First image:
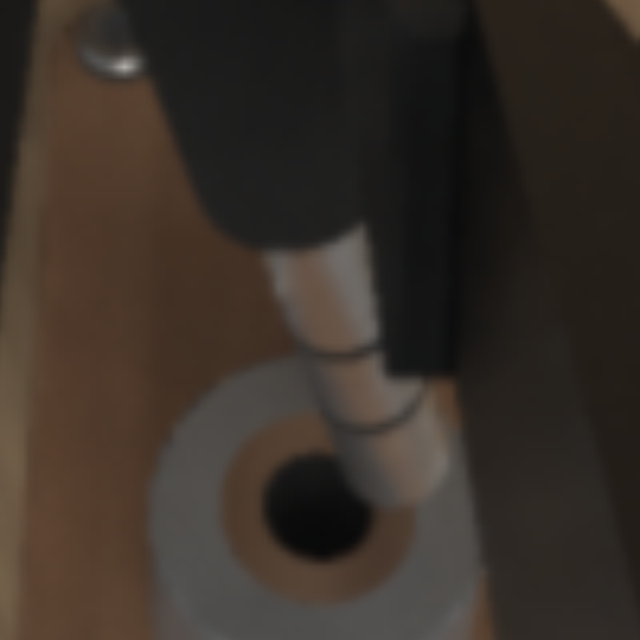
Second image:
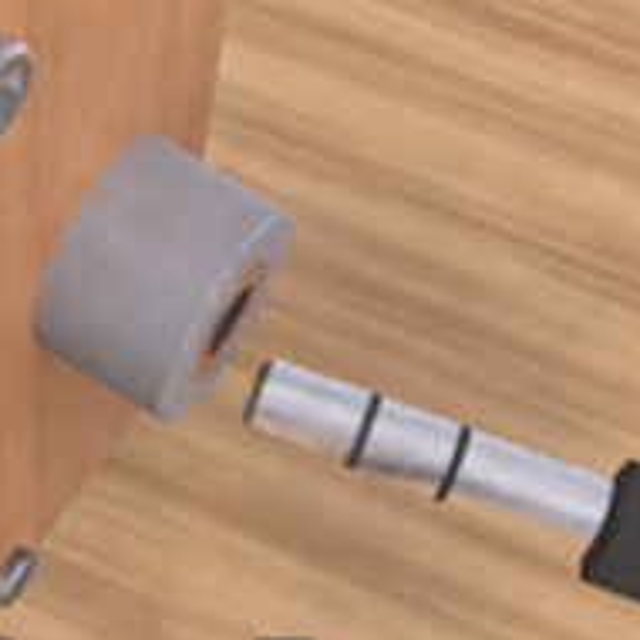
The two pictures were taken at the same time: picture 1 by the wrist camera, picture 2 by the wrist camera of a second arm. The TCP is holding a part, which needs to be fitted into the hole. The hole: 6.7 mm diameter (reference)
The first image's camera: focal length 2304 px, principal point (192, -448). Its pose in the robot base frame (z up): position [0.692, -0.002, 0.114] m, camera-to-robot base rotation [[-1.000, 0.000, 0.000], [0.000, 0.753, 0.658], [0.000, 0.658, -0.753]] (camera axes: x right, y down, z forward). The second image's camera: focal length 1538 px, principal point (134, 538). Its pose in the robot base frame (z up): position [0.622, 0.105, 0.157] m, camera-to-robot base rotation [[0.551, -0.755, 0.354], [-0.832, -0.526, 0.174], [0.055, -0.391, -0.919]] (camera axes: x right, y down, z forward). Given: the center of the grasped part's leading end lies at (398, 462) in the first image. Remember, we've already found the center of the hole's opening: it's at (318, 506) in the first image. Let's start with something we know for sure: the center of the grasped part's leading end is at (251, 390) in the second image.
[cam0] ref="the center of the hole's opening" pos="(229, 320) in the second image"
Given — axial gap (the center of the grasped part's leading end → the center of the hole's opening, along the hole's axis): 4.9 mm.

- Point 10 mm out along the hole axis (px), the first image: (324, 420)
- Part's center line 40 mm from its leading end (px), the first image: (253, 35)
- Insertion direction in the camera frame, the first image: [0.00, 0.75, 0.66]
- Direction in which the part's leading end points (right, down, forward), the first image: [0.22, 0.75, 0.63]
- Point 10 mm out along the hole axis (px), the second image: (333, 382)
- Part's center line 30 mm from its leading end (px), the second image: (606, 520)
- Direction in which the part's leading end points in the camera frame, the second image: [-0.93, -0.35, 0.07]
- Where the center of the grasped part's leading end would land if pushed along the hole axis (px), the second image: (200, 360)
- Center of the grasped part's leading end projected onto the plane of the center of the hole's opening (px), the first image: (393, 503)

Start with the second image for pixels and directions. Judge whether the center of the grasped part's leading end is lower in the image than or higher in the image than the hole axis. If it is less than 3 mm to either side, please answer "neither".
Lower

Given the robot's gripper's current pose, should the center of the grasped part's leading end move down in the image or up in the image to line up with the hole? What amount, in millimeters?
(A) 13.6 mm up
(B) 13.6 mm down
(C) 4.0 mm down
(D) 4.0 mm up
D

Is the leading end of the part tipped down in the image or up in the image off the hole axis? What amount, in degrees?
Down, 11°

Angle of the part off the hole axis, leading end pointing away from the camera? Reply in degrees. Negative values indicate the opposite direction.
-7

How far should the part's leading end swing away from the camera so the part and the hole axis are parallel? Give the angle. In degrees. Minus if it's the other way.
7

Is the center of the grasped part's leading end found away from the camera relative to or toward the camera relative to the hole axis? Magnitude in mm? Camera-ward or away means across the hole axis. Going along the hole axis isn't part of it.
Toward, 2.0 mm
